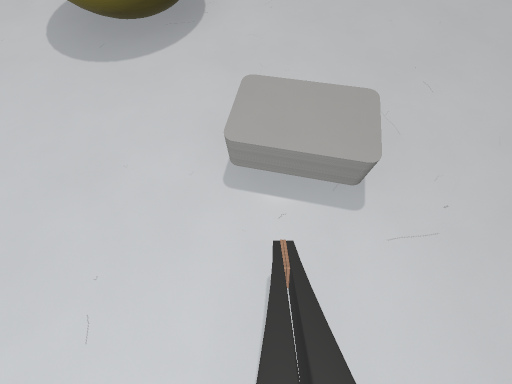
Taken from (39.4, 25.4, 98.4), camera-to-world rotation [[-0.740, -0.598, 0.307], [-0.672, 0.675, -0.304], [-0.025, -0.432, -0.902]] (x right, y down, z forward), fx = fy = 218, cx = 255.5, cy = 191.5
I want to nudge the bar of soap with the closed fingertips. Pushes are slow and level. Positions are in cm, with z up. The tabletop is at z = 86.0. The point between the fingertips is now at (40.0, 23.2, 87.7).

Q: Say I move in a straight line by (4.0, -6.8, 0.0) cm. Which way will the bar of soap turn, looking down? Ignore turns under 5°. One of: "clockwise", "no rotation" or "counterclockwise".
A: no rotation

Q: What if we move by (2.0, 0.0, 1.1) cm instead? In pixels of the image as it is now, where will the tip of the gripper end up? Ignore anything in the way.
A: (251, 215)
